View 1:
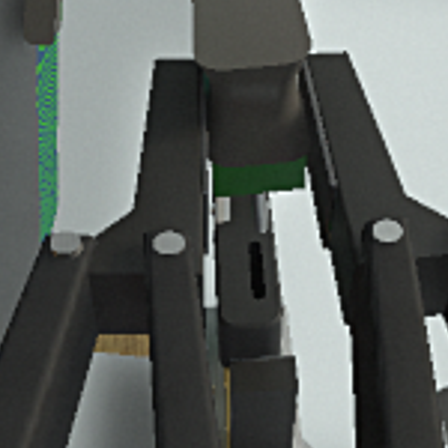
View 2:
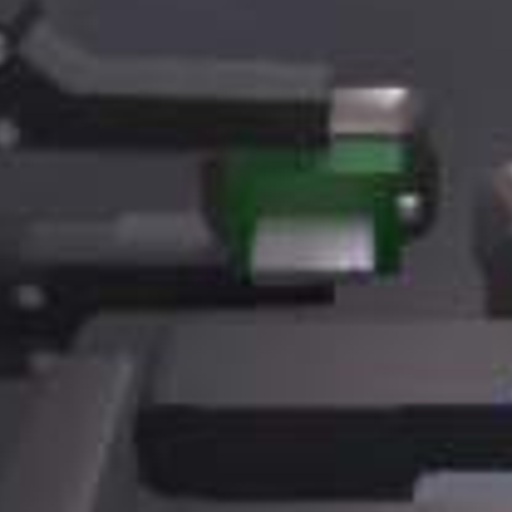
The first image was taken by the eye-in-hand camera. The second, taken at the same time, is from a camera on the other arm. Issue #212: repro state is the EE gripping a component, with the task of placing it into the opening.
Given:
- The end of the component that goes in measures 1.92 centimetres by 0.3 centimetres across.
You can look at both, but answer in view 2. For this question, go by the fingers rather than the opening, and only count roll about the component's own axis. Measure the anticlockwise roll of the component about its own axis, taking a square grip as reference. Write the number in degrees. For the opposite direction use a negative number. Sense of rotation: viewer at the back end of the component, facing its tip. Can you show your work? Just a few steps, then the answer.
Across its tip, its midline runs from [251, 276] to [369, 275]
Square in the fingers, that would run from [251, 276] to [369, 275]
So it's rolled about 0°
=> 0
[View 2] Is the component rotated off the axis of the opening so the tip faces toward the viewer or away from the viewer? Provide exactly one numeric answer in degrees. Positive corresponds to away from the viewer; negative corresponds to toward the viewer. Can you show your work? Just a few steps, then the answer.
Tip at [310, 275]
30 mm back along its center line: [318, 194]
If it were straight, that would be at [318, 188]
The difference has a component of 5.8 px away from the viewer
At about 5.19 px/mm, that's 5.8 / 5.19 = 1.1 mm
Its back end leans asin(1.1 / 30) = 2° that way, so its tip points toward the viewer
=> -2
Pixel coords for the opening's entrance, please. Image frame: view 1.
[256, 269]
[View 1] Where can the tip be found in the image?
[258, 205]
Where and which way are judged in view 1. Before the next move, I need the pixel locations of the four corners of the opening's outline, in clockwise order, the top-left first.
[247, 242], [260, 241], [266, 298], [252, 299]
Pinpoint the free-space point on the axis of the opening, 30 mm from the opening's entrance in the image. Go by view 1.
[257, 183]
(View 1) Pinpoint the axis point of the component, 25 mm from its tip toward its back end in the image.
[253, 123]
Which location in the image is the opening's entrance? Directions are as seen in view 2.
[284, 352]
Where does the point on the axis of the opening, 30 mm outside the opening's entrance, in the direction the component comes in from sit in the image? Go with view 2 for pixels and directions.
[295, 247]
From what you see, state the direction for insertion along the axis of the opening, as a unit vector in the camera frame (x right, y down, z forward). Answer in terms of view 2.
[-0.03, 0.34, -0.94]
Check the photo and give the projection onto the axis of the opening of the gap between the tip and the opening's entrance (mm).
20.3
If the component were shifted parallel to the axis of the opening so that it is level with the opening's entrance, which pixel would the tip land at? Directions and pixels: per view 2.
[304, 350]
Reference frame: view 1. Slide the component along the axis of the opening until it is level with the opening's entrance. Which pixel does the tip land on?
[257, 261]
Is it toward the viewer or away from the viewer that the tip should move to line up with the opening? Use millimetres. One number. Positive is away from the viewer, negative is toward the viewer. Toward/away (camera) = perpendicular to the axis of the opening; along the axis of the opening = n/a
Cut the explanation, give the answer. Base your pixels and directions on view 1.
-2.8
